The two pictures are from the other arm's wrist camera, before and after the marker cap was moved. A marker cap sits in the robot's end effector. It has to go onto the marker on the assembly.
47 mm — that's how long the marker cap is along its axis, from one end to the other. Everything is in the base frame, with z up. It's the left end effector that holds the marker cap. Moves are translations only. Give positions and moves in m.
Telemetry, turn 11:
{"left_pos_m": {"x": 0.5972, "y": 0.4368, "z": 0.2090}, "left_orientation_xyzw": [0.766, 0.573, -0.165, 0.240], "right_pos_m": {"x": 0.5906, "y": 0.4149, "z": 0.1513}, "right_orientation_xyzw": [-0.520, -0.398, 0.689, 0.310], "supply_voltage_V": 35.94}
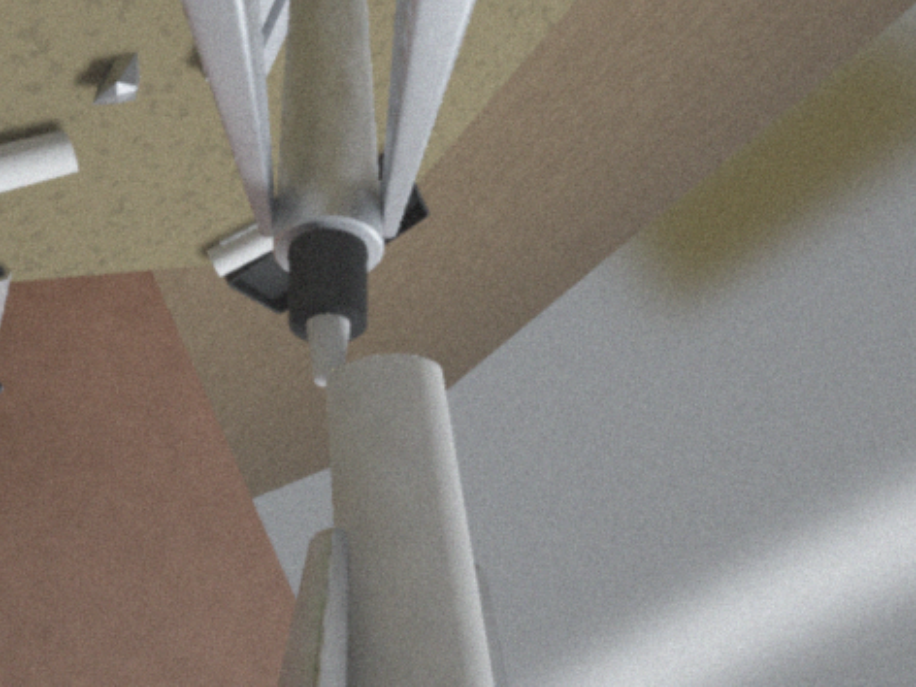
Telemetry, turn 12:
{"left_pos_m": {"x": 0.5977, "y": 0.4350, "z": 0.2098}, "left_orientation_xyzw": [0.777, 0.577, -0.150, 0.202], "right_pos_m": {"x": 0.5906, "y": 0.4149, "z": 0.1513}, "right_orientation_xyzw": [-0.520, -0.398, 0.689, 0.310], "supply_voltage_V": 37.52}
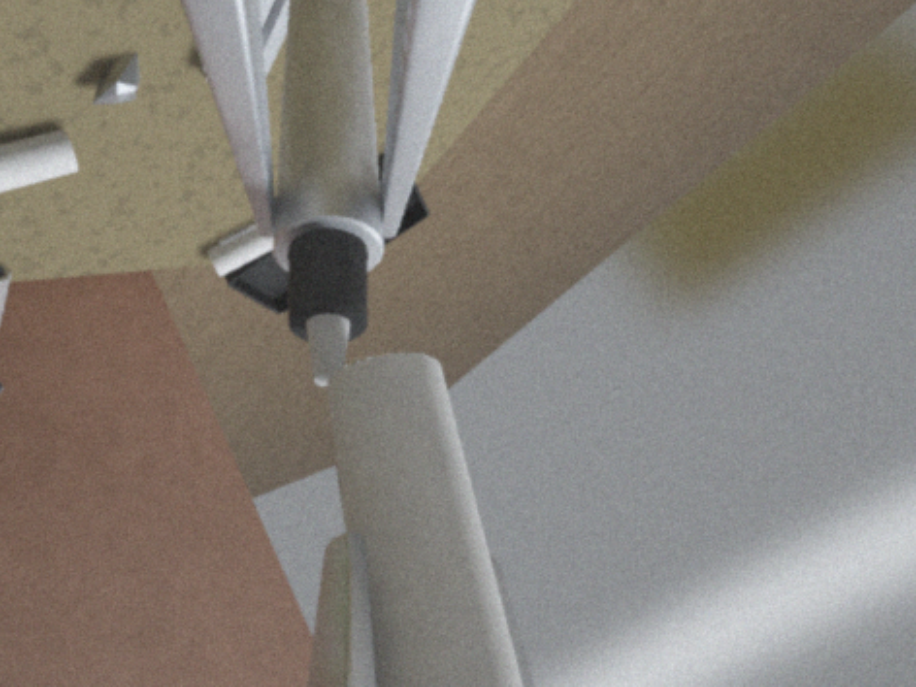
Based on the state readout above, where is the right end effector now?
{"x": 0.5906, "y": 0.4149, "z": 0.1513}

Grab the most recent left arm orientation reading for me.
[0.777, 0.577, -0.150, 0.202]
